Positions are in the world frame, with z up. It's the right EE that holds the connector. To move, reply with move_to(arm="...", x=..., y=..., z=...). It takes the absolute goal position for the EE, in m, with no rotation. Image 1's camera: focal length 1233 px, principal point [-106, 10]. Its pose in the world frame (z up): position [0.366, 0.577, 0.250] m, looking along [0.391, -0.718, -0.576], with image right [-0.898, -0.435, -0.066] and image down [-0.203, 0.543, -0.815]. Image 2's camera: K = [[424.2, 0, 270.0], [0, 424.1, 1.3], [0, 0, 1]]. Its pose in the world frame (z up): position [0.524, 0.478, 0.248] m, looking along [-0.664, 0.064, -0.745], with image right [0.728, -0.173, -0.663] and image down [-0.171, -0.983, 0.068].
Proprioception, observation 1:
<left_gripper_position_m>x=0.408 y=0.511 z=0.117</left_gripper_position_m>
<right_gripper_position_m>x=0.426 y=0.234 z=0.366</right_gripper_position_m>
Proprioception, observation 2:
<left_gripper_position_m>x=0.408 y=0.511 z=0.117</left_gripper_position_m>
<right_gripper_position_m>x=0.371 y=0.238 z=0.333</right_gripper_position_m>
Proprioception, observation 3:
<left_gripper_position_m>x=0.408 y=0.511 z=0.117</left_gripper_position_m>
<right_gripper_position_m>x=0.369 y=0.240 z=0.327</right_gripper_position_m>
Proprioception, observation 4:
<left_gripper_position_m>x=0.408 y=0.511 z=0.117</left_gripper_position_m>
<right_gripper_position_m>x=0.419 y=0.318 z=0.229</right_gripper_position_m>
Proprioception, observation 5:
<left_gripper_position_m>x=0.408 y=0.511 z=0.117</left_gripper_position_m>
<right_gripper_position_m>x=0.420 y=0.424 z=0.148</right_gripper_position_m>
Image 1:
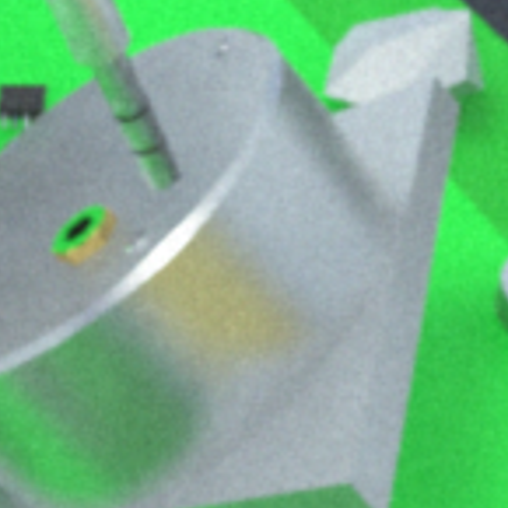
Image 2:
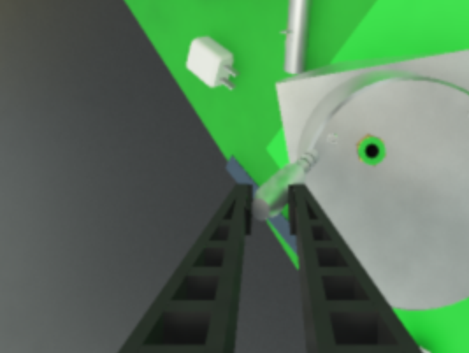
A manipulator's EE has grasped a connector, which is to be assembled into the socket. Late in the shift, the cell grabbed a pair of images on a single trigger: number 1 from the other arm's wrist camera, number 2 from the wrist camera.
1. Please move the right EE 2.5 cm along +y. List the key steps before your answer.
Now at x=0.420 y=0.424 z=0.148
Move by x=0.000 y=0.025 z=0.000
x: 0.420 + 0.000 = 0.420
y: 0.424 + 0.025 = 0.449
z: 0.148 + 0.000 = 0.148
=> move_to(arm="right", x=0.420, y=0.449, z=0.148)
